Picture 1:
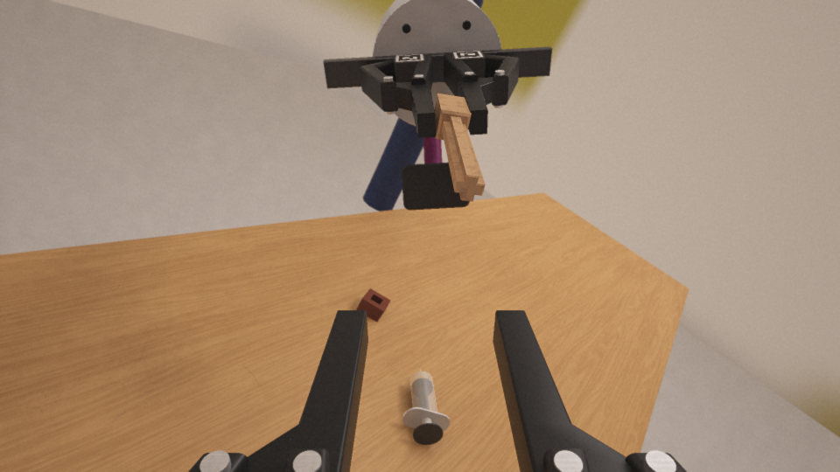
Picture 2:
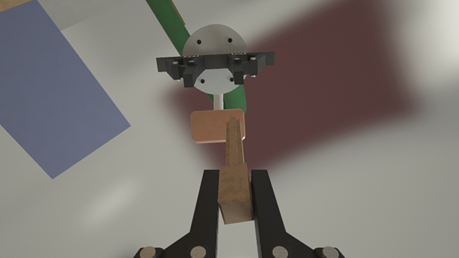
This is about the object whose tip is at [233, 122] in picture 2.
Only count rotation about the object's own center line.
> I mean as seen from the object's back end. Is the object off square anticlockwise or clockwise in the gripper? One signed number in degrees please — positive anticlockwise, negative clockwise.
12

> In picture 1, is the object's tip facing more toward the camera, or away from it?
Toward
